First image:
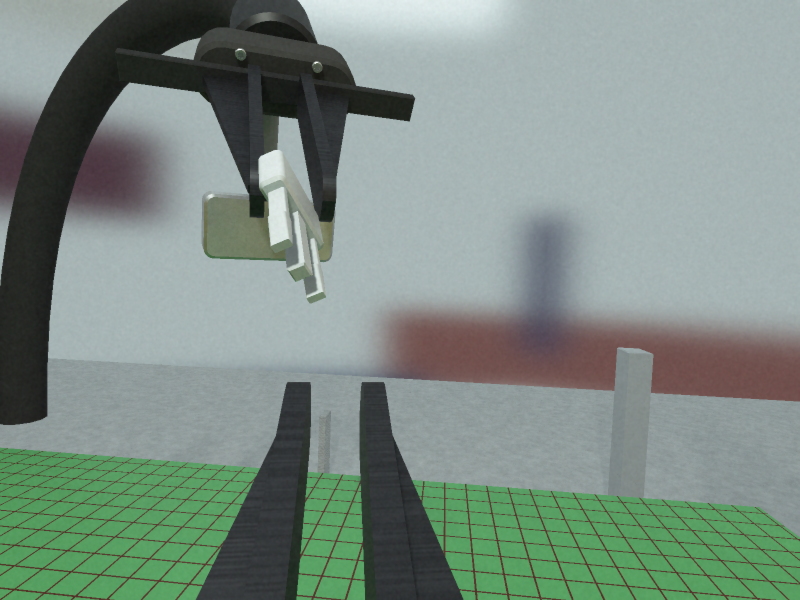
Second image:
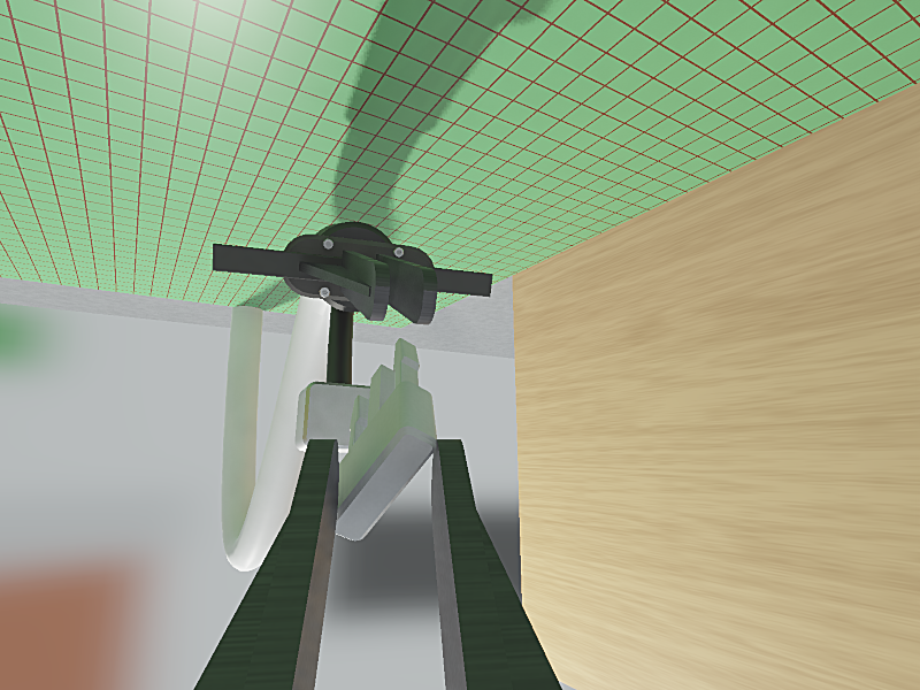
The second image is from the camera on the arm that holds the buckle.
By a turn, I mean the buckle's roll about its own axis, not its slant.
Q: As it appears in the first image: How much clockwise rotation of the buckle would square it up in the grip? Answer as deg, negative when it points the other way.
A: 31
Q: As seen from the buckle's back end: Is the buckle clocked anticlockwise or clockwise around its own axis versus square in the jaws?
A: Clockwise
